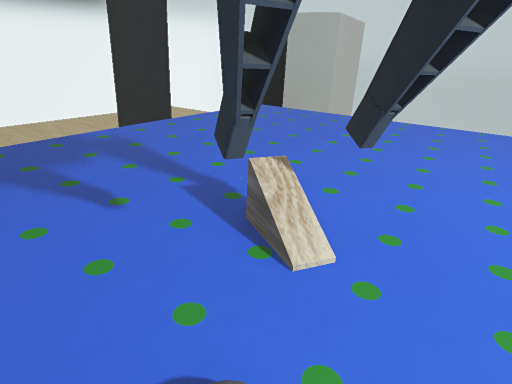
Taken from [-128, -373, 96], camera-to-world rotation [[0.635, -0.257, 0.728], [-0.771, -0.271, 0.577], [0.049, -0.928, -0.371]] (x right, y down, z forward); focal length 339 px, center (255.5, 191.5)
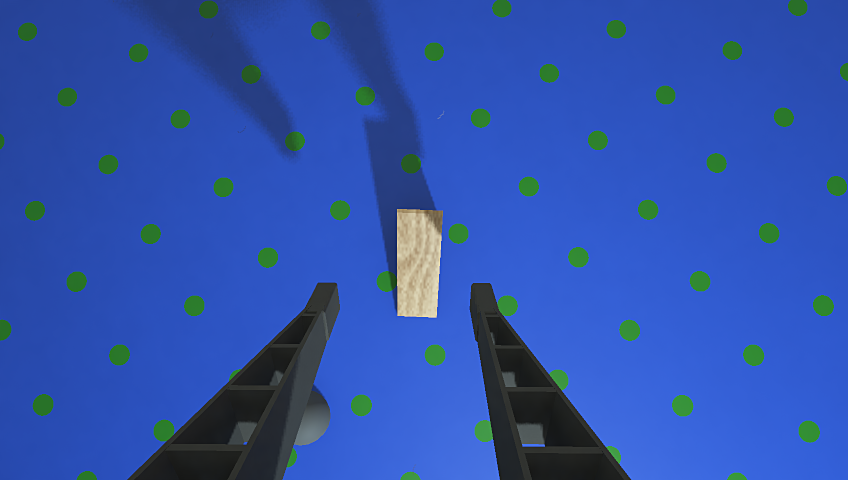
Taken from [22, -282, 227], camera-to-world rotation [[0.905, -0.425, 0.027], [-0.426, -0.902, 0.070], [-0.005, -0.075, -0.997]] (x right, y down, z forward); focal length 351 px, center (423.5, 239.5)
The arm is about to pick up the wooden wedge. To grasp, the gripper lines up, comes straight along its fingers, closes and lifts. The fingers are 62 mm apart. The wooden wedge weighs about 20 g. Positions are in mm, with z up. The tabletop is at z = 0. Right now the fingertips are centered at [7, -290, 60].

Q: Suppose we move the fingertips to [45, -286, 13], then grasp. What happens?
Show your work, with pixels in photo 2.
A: Open fingertips: [411, 256] and [513, 256]
Their height above the table: 13 mm
Way in: a finger hits the wooden wedge at [409, 253].
Answer: A finger hits the wooden wedge on the way in.

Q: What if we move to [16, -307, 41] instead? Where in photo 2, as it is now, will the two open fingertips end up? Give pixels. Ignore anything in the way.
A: [376, 314] and [494, 315]

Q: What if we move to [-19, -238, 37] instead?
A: [267, 226] and [380, 226]

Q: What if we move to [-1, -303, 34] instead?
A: [346, 319] and [460, 319]
